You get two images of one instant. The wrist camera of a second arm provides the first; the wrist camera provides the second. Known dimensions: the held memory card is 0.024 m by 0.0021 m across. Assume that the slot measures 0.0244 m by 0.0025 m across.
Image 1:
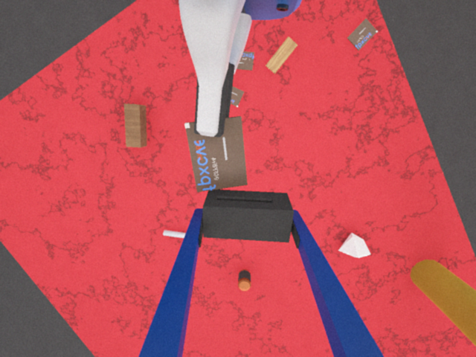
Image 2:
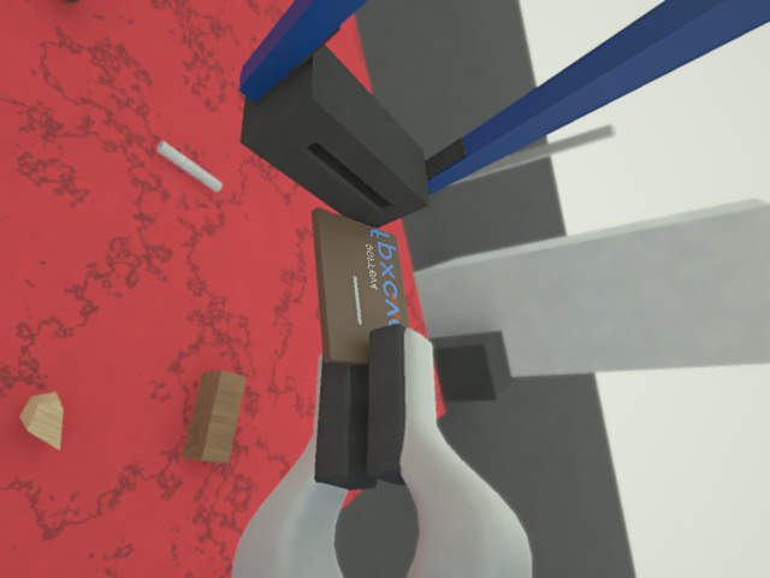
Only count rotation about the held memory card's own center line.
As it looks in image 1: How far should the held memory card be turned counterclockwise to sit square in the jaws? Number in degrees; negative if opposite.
-14
